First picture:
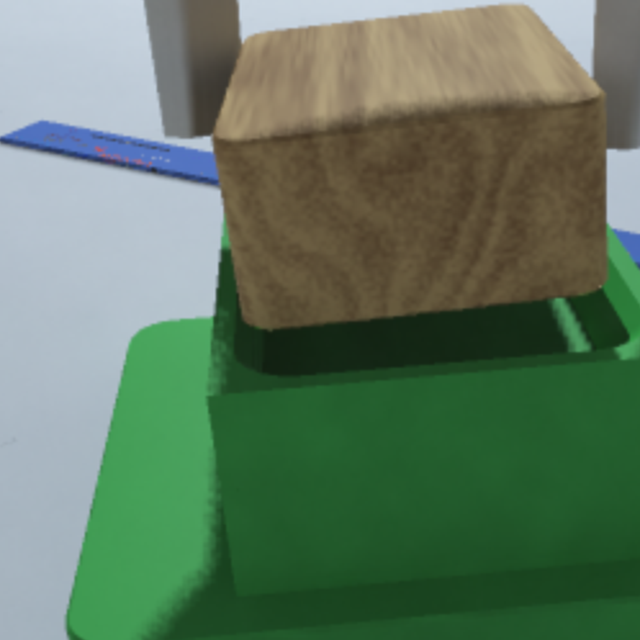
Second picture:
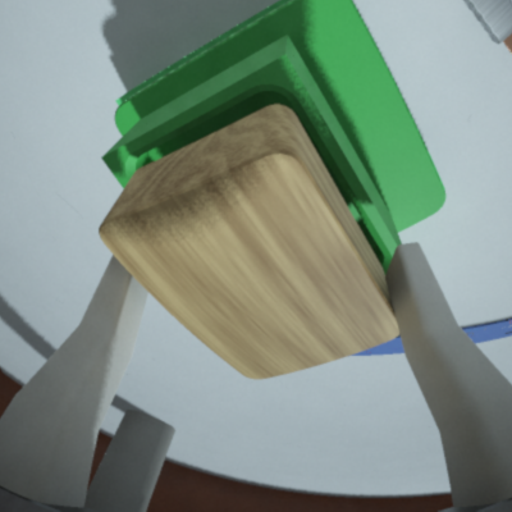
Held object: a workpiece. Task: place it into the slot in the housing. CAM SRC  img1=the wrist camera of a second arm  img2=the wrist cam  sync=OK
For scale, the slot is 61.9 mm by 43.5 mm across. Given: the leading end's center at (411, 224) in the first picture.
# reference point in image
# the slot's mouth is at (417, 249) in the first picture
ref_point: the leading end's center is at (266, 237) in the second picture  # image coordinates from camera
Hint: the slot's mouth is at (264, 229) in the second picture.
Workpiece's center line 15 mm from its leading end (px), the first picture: (400, 109)
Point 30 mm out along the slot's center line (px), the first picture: (407, 13)
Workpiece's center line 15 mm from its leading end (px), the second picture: (265, 281)
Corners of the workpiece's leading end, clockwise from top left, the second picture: (128, 174), (284, 99), (384, 275), (254, 322)
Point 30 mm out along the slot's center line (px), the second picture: (252, 323)
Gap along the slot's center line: 3.4 mm
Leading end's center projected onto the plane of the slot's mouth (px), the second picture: (267, 228)
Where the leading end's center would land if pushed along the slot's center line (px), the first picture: (412, 249)

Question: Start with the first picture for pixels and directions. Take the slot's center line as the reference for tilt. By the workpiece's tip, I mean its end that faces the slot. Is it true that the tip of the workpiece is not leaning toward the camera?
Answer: No

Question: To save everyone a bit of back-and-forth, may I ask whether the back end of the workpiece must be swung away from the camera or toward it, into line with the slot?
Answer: Toward

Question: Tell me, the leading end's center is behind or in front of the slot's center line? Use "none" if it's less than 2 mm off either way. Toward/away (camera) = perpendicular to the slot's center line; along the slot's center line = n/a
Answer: none

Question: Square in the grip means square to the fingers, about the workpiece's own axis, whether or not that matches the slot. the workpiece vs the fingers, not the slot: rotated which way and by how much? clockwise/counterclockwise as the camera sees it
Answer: counterclockwise, 29°

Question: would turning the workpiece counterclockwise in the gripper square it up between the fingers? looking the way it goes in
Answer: no

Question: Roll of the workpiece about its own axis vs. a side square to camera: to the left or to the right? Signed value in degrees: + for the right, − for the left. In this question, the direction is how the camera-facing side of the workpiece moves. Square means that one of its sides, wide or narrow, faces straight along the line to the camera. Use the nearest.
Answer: +2

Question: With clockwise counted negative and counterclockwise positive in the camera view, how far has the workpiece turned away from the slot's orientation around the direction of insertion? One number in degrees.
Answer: -2°

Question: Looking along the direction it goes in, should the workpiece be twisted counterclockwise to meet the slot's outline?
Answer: Yes.

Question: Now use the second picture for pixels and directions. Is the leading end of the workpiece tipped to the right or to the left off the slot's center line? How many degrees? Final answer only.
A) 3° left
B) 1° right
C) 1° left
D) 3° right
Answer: A

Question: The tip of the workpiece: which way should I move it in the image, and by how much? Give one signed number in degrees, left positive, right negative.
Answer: -3°
